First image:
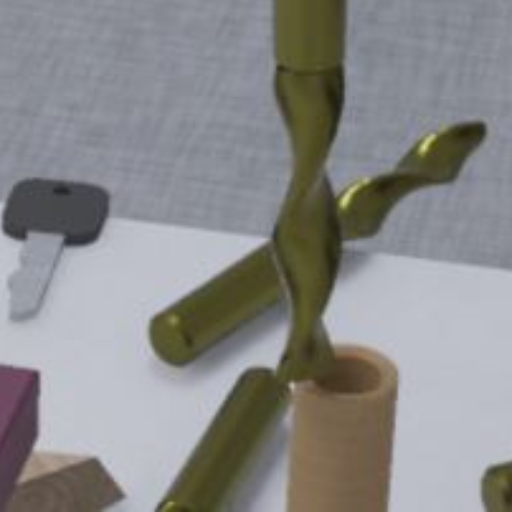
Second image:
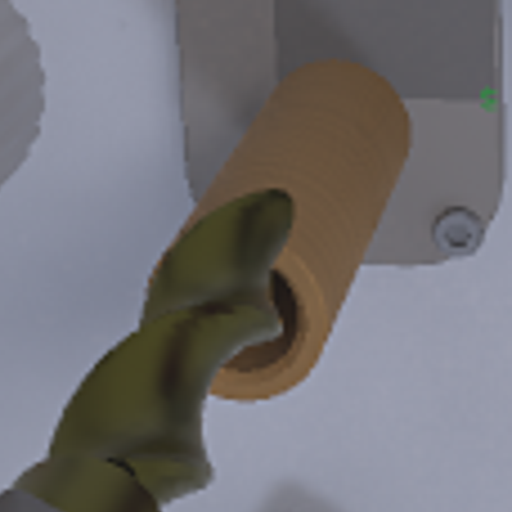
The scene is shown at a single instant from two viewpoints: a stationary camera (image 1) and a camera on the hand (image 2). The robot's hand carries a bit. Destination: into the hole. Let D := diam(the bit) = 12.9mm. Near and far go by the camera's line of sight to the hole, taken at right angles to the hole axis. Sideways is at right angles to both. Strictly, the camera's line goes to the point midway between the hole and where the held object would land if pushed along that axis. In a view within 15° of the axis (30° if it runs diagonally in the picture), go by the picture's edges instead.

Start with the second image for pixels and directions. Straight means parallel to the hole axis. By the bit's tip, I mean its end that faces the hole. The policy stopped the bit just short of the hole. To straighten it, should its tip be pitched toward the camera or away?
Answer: Its tip should be pitched toward the camera.
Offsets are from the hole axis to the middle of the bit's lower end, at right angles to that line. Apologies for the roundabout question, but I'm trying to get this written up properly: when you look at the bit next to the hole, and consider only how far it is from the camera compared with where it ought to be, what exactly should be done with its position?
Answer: Move it farther from the camera
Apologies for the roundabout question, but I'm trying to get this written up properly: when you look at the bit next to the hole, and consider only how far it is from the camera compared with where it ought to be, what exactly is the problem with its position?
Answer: It's too close to the camera
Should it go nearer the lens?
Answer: No
